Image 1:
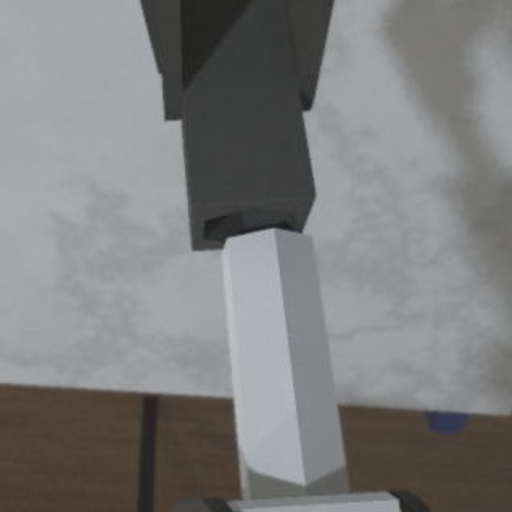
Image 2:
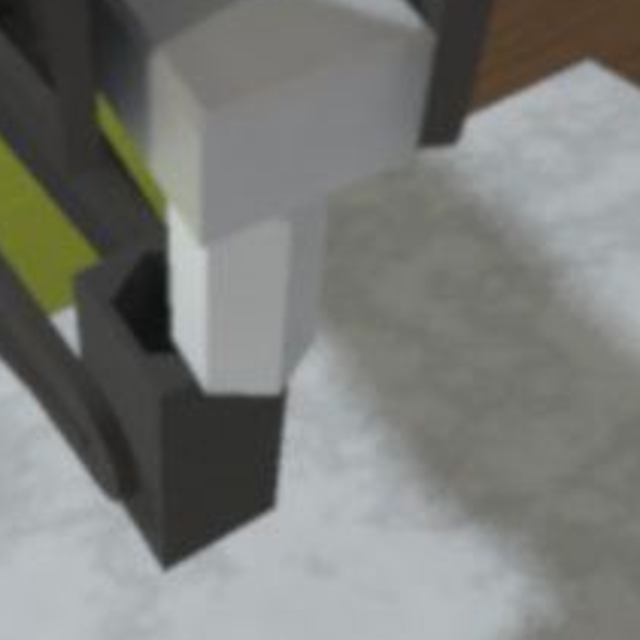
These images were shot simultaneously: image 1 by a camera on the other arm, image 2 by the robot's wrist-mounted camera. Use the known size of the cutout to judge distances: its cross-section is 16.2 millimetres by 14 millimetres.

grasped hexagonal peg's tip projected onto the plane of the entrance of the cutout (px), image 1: (265, 243)
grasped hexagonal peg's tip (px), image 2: (243, 339)
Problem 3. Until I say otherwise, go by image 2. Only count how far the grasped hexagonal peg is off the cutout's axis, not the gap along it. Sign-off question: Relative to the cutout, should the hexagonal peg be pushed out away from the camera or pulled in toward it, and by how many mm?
Out away from the camera, 5 mm
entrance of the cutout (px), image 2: (180, 300)
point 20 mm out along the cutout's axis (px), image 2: (179, 191)
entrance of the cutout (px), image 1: (249, 227)
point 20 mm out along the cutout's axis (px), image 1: (266, 362)
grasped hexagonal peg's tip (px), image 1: (266, 245)
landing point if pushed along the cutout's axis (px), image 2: (243, 341)
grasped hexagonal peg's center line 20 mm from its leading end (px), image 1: (280, 373)
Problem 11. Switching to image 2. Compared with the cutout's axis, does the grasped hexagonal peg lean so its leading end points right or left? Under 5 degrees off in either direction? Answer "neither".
neither
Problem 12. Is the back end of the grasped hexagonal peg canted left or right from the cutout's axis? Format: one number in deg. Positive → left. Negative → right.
1
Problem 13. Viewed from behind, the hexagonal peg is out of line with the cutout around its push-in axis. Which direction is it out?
Clockwise
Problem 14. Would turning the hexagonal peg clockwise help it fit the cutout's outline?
No.
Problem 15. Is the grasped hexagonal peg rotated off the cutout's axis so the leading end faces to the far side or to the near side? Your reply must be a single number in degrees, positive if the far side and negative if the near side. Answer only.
1
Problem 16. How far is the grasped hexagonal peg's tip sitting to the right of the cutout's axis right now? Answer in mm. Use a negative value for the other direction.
7
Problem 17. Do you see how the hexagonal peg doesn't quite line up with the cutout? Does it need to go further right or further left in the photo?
It needs to go further left.
